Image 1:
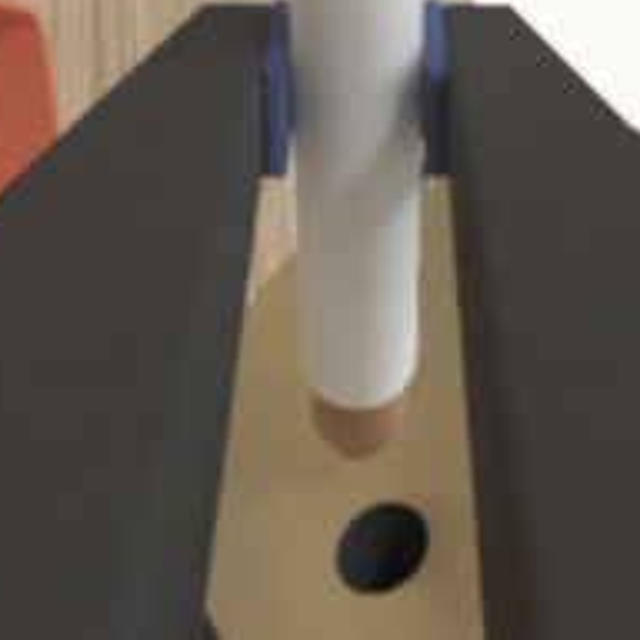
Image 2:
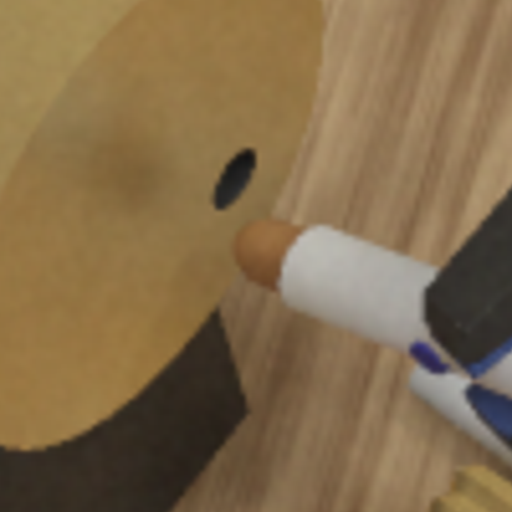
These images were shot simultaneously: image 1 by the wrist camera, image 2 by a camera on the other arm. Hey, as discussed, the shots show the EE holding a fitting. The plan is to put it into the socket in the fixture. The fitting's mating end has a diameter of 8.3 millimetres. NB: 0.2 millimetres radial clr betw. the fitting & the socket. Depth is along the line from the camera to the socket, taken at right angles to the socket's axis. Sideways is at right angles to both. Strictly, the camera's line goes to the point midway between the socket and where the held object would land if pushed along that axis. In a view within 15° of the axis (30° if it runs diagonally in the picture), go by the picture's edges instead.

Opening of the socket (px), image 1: (381, 547)
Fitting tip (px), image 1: (358, 434)
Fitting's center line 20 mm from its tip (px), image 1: (357, 278)
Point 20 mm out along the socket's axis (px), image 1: (303, 401)
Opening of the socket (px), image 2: (234, 179)
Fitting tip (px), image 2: (246, 243)
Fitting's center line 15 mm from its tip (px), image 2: (338, 279)
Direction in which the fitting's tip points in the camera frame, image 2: [-0.74, -0.27, 0.62]
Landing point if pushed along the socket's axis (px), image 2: (202, 217)
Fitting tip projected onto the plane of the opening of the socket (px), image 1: (383, 481)

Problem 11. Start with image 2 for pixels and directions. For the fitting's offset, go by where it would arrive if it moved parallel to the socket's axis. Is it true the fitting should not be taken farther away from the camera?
No

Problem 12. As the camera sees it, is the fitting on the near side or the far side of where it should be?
the near side

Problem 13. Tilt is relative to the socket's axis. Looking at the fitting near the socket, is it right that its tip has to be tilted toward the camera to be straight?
Yes

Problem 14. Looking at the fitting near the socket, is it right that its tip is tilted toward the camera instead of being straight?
No

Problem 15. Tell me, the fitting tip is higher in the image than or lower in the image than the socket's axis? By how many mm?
6.0 mm lower

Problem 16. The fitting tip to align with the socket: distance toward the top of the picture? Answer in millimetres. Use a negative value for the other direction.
6.0
